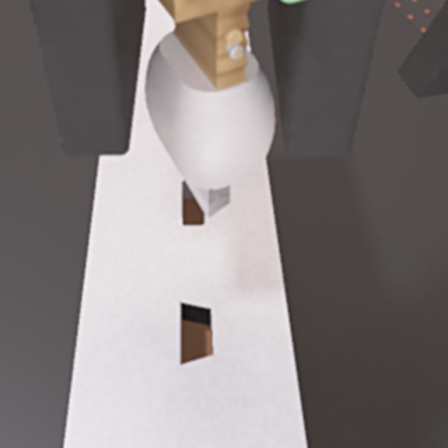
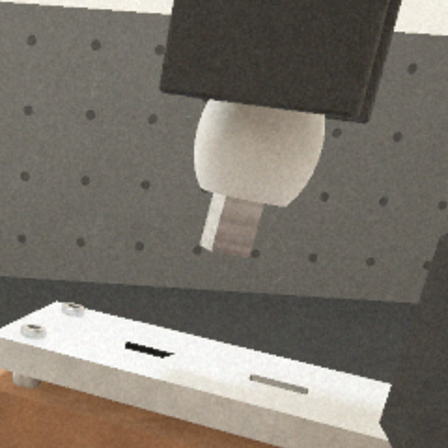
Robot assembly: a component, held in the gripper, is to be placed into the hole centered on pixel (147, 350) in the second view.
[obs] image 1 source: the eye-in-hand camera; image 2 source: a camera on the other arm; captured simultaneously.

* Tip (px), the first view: (207,193)
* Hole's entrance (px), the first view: (196,331)
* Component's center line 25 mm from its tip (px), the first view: (207,49)
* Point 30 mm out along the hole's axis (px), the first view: (193,202)
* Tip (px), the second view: (226,252)
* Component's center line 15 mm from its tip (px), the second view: (255,151)
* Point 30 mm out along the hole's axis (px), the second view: (185,167)
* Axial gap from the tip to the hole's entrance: 19.0 mm
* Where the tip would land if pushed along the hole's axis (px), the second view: (199,367)
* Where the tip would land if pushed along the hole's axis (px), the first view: (207,270)
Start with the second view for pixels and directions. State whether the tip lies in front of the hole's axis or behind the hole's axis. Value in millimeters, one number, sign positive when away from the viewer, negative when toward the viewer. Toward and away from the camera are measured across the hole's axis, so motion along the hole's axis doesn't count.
-3.7
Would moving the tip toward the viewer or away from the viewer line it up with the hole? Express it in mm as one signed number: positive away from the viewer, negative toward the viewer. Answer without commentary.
+3.7
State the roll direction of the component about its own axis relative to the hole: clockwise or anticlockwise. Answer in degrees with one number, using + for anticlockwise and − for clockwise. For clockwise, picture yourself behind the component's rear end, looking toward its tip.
+24
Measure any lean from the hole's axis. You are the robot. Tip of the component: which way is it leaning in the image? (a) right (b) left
b
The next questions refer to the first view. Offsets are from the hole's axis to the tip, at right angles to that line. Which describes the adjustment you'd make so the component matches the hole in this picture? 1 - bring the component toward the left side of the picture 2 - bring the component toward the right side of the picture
1
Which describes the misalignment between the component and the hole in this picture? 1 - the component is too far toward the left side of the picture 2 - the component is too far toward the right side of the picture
2
